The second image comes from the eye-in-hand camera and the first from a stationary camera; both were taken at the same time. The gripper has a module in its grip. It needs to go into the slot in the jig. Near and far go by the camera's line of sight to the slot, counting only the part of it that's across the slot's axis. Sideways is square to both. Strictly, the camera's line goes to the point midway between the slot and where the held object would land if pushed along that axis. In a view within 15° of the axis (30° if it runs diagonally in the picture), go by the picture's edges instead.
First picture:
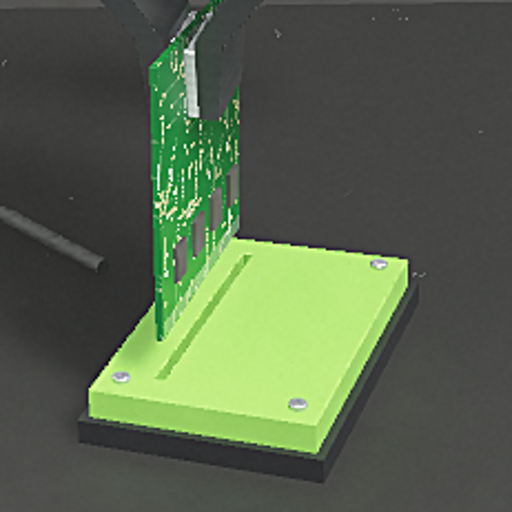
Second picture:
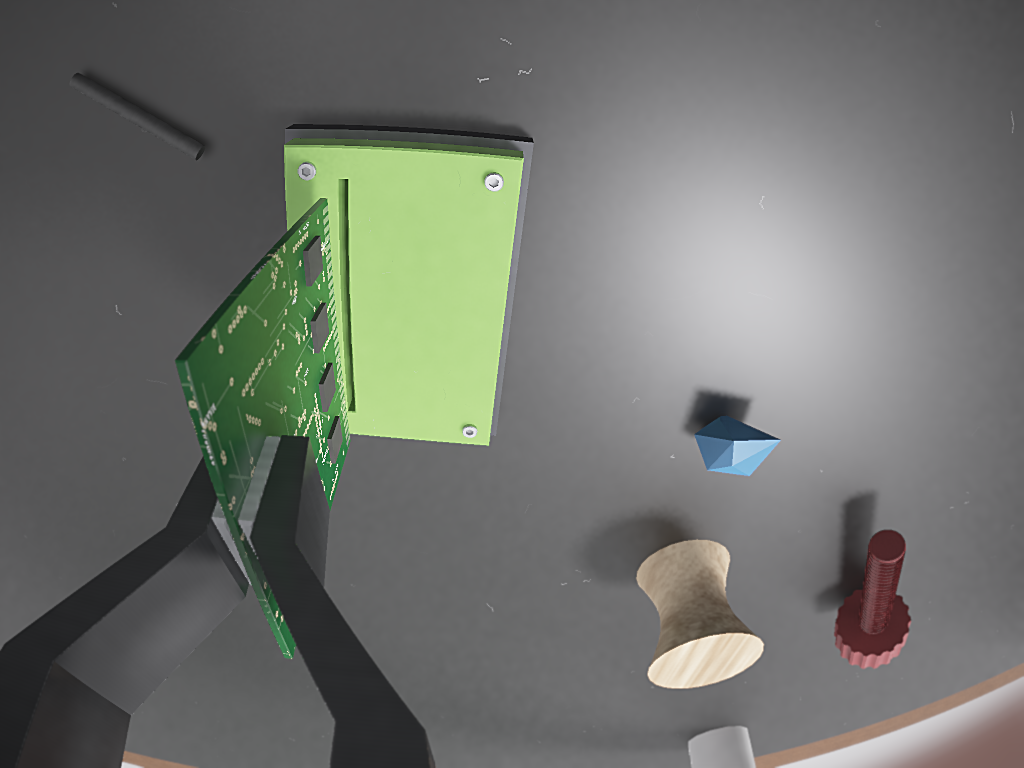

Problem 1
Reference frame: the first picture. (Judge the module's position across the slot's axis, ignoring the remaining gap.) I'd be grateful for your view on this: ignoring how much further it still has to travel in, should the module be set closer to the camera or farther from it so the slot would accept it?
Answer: farther
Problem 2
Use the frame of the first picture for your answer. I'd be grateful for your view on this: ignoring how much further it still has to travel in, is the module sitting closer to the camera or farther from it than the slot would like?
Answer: closer
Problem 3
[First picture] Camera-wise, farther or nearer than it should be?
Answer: Nearer
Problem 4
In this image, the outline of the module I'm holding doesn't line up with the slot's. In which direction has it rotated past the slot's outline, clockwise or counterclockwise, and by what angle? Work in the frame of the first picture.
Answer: Counterclockwise, 3°.
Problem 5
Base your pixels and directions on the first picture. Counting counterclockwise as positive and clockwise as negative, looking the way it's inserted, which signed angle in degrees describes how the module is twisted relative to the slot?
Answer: 3°
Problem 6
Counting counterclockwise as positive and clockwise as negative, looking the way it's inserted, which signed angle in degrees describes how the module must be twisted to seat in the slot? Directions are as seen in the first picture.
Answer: -3°
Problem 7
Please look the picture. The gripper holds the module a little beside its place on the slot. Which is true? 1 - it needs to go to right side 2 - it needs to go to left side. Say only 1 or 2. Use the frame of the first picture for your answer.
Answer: 1
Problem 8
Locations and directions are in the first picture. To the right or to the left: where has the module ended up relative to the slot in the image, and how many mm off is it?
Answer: To the left, 1 mm
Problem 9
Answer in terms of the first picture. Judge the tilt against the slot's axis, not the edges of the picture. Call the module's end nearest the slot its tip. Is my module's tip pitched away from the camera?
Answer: No.
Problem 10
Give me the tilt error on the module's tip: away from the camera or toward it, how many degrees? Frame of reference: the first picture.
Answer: Toward the camera, 2°
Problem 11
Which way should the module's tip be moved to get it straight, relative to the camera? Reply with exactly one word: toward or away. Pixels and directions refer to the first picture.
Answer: away
